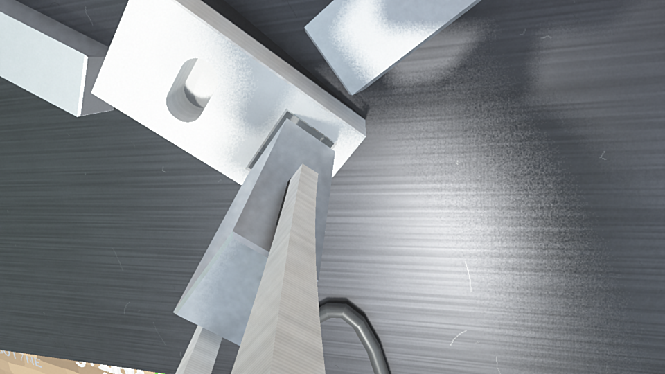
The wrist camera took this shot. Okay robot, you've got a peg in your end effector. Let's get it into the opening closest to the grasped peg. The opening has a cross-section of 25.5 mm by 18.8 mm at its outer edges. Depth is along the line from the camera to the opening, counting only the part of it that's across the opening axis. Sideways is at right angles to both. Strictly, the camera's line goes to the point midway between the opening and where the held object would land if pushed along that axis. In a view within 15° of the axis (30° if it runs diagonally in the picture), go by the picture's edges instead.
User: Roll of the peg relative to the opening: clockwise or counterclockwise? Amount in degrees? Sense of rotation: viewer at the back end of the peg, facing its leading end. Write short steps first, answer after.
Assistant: Across its leading end, its midline runs from (268,148) to (311,177)
Matched to the opening, that would run from (268,148) to (311,177)
So it's rolled about 0°
Answer: 0°

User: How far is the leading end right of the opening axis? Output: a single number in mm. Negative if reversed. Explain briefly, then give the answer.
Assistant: Leading end at (290,163), opening at (290,156)
Gap along the axis ≈ 5.2 mm
Pushed straight in, it lands at (292,156)
Its miss has a component of 2.5 px right
Scale that way ≈ 2.97 px/mm
Offset = 2.5 / 2.97 = 0.8 mm
Answer: 0.8

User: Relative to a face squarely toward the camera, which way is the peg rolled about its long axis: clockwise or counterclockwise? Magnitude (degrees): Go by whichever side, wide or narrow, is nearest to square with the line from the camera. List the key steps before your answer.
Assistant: Across its leading end, its midline runs from (268,148) to (311,177)
Square to the camera, that would run from (265,154) to (314,171)
So it's rolled about 15° clockwise
Answer: 15° clockwise

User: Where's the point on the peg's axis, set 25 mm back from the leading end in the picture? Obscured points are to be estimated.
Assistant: (276,202)

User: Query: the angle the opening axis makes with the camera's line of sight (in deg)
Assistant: 26

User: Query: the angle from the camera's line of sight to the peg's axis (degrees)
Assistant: 27

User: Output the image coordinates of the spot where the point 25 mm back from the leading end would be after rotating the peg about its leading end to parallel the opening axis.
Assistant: (276,202)
